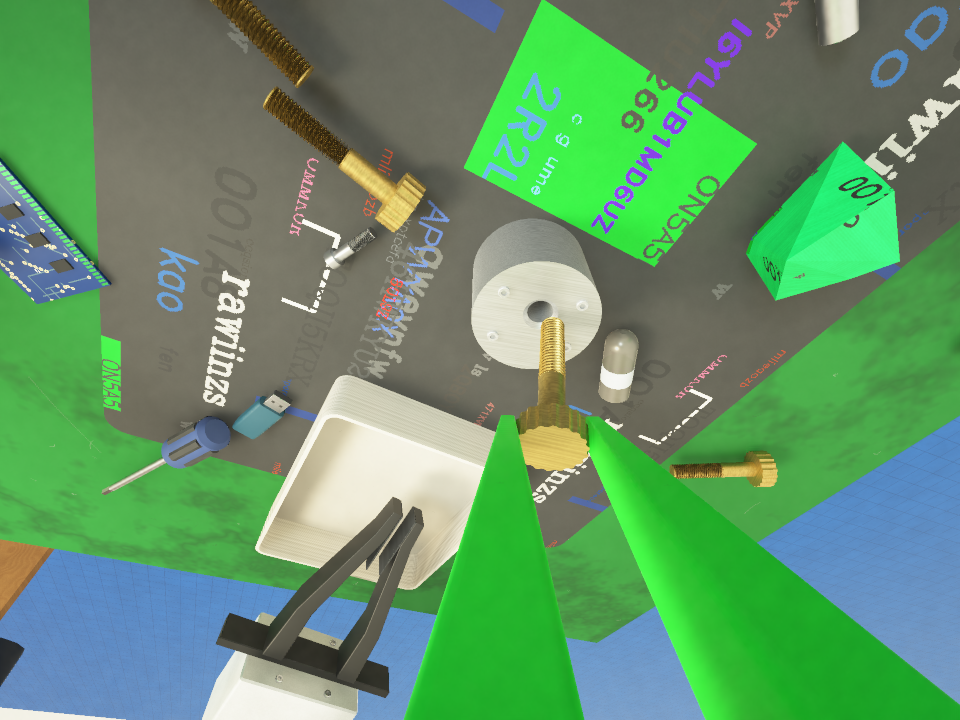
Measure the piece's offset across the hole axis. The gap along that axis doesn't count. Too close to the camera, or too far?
Too far.

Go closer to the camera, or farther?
Closer.

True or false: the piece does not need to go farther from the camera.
True

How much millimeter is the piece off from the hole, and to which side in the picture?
4.0 mm to the right

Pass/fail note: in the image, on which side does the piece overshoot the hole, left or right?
Right

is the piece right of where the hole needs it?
yes

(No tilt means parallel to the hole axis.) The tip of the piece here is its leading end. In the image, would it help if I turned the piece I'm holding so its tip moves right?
No
